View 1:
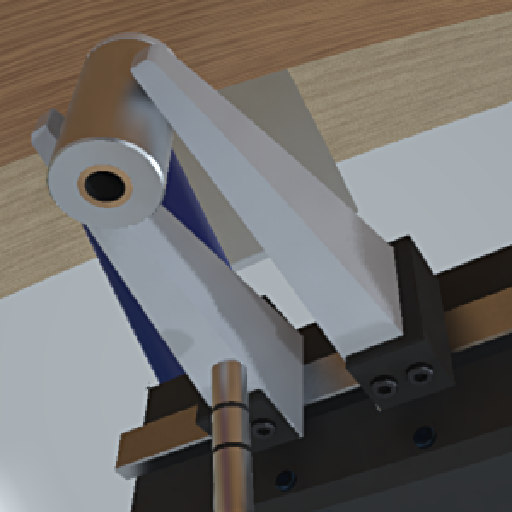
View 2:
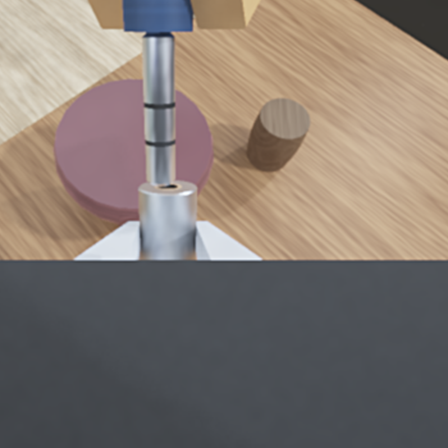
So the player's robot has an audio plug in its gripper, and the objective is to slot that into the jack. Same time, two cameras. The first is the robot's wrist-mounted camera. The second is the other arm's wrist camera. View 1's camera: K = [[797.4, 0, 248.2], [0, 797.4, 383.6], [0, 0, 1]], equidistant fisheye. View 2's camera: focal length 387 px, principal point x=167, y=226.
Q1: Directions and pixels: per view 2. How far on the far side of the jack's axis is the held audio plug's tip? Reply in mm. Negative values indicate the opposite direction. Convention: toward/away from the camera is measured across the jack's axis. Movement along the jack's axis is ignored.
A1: -37.3

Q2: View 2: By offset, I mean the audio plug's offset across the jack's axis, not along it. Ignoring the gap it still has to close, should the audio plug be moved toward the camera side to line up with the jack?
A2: No

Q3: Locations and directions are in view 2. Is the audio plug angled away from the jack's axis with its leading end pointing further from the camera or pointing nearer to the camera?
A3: Further
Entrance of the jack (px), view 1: x=104, y=186
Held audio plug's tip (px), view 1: x=228, y=365
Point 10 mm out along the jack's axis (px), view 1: x=95, y=229
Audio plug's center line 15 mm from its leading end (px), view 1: x=231, y=442
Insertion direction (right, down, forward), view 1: [0.02, -0.80, 0.60]
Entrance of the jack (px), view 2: x=167, y=186
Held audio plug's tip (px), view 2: x=160, y=182
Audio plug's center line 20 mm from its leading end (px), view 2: x=159, y=88
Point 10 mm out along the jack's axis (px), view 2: x=167, y=155
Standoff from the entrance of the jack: 10.4 mm
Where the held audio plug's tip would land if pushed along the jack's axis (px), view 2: x=161, y=226
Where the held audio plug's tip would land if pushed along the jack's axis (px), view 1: x=230, y=321
